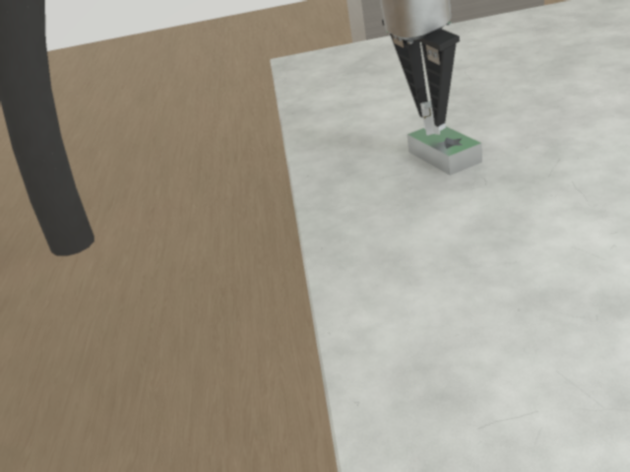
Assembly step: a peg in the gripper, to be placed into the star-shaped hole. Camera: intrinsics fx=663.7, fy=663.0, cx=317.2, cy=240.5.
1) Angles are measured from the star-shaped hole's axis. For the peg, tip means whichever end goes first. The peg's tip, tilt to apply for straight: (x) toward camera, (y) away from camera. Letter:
x
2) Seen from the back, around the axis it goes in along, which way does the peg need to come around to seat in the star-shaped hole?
Counterclockwise
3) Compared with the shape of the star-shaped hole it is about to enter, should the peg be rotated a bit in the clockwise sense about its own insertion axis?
No
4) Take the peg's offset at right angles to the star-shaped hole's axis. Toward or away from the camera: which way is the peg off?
Away from the camera
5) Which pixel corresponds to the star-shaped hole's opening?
[450, 142]
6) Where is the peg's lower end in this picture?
[434, 130]
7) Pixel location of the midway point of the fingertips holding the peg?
[432, 119]
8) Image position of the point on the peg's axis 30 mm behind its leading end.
[430, 104]
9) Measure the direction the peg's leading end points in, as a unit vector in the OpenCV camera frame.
[0.24, 0.74, 0.63]
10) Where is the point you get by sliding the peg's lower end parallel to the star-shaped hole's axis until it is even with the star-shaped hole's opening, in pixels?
[435, 138]
